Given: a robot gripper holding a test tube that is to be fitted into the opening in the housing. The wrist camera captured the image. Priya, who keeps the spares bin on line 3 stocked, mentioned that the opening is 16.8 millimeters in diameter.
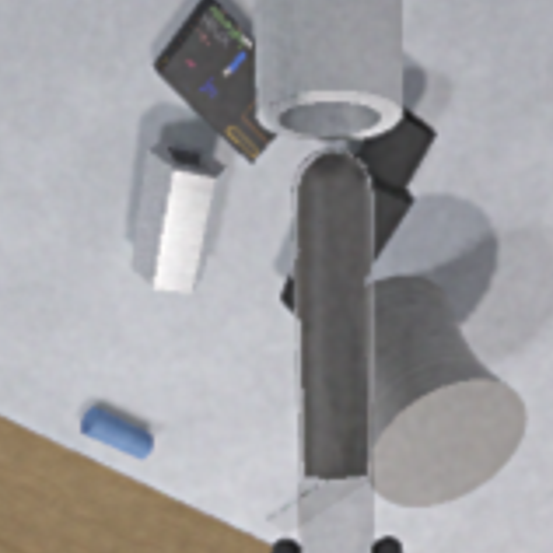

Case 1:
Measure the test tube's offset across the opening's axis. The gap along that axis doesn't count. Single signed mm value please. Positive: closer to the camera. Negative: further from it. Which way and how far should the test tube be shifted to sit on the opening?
10.8

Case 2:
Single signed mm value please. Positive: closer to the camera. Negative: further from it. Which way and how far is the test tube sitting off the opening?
-10.8

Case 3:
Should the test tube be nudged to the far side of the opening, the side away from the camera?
No
